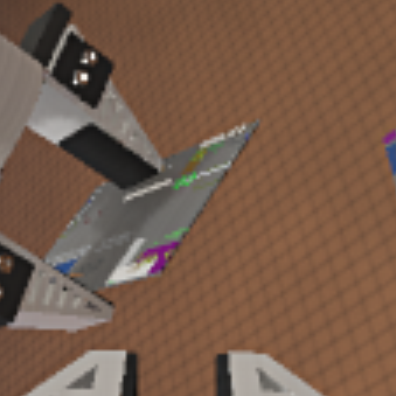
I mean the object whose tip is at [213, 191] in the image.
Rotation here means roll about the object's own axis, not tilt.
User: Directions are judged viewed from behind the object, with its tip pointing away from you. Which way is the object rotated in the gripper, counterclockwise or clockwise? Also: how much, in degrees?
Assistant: 12 deg counterclockwise
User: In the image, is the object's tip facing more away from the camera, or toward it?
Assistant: toward
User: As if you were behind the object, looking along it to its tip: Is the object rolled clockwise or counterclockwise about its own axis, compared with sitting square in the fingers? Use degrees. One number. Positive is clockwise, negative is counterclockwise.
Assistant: -12
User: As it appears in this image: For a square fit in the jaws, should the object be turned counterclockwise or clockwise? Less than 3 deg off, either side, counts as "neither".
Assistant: counterclockwise
